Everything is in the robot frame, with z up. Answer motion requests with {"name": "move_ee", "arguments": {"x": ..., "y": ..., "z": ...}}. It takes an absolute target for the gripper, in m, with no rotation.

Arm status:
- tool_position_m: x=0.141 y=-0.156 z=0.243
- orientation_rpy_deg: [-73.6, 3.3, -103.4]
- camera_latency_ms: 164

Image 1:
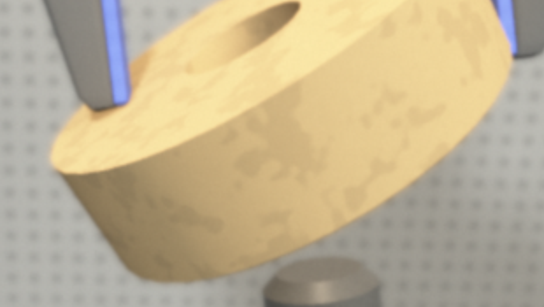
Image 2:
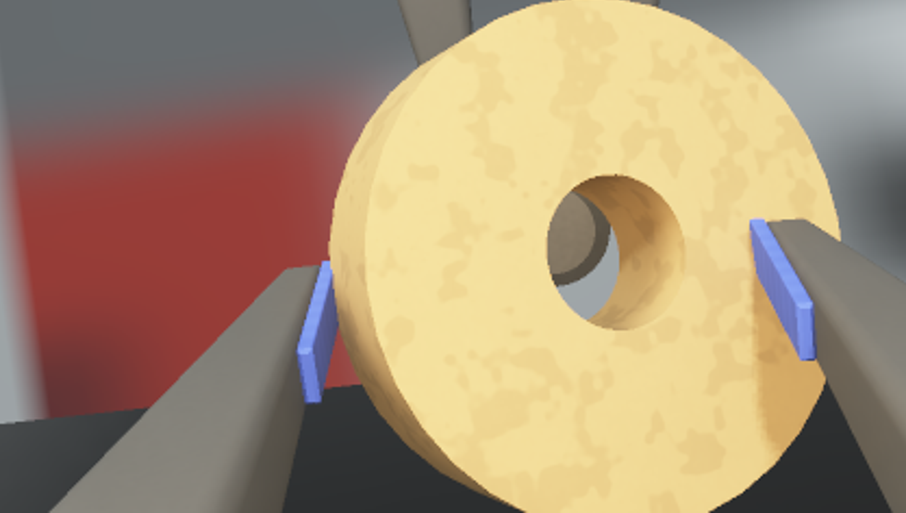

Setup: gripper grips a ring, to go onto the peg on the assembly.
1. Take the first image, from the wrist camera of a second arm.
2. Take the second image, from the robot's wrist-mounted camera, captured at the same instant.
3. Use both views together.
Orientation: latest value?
[-73.6, 3.3, -103.4]

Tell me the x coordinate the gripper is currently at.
0.141 m

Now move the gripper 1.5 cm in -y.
{"name": "move_ee", "arguments": {"x": 0.141, "y": -0.171, "z": 0.243}}
